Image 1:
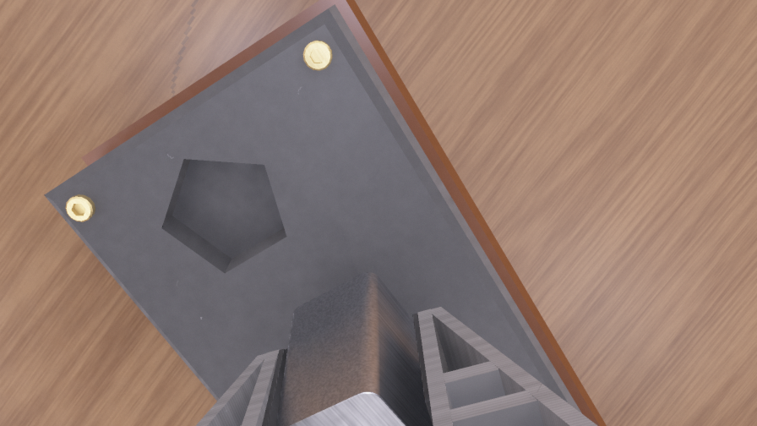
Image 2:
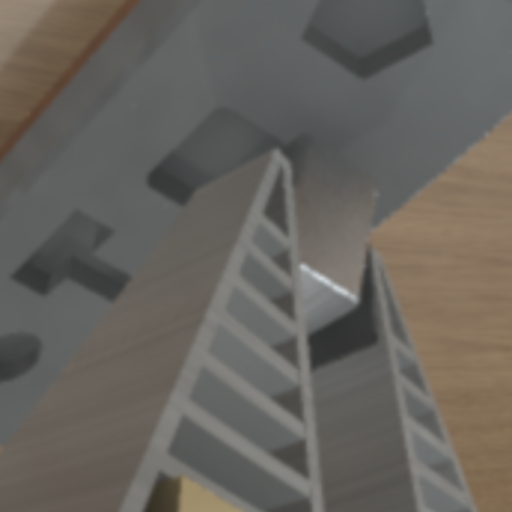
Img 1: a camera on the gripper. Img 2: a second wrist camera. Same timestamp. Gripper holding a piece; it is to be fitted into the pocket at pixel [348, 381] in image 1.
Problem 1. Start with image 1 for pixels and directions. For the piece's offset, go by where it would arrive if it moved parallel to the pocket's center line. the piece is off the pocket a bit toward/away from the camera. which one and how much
toward, 15.4 mm
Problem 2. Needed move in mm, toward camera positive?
-15.4 mm
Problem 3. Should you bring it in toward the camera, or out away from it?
Out away from it
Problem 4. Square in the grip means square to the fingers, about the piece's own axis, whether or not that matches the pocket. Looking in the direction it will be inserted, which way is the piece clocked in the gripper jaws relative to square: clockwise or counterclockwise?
Counterclockwise
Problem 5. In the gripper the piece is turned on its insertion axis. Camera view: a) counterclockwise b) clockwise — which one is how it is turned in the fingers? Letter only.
a
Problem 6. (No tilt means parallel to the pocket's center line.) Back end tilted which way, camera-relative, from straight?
Away from the camera.
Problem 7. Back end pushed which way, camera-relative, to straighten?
Toward the camera.
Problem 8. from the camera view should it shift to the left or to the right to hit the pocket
to the left
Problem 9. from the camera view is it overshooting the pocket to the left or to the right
to the right
